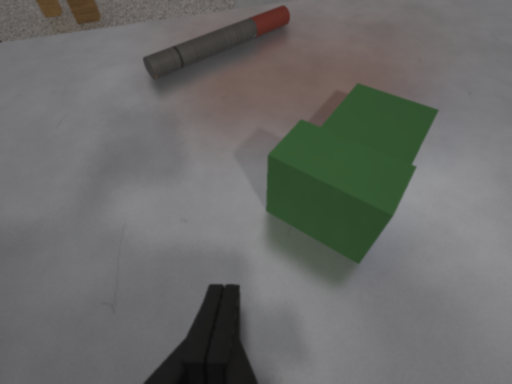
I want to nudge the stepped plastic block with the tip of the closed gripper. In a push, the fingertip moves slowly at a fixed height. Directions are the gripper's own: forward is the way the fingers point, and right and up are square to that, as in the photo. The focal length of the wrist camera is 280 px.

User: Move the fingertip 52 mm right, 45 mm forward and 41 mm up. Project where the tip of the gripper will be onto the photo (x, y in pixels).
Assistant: [337, 184]

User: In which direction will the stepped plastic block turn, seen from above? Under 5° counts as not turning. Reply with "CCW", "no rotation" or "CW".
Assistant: no rotation
